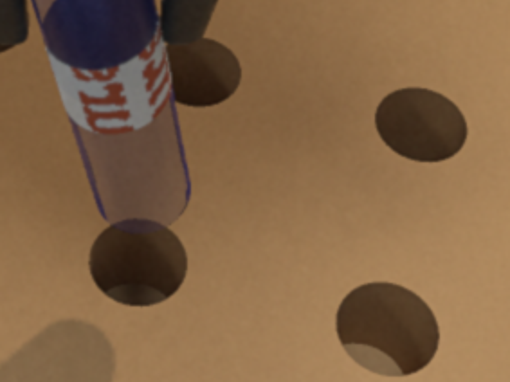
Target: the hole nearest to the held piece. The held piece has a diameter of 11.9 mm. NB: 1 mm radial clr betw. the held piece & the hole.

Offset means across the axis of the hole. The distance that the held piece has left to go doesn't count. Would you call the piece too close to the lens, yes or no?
Yes
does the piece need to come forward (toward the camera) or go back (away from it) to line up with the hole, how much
back, 3 mm
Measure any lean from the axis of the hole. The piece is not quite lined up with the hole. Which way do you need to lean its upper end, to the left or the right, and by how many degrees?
To the right, 10°
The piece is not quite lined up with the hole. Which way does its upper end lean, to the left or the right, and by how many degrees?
To the left, 10°
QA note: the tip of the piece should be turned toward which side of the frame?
Left
